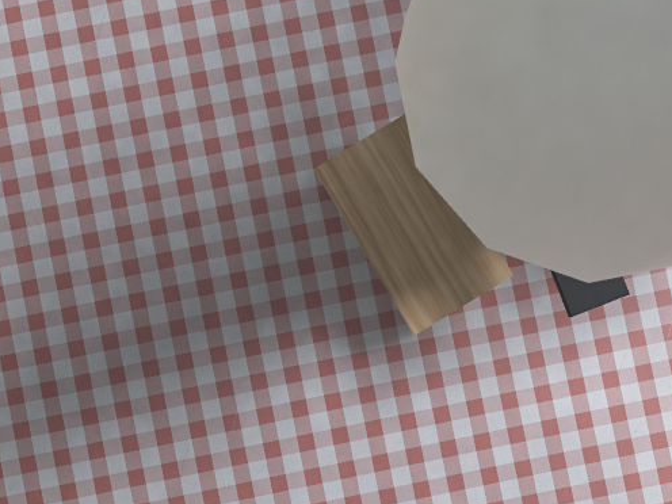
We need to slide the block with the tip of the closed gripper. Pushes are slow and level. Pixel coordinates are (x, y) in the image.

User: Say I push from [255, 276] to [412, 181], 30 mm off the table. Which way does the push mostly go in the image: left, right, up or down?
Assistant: right

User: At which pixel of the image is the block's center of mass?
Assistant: [414, 225]

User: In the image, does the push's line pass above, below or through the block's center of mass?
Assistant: Above it

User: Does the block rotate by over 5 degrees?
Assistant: Yes
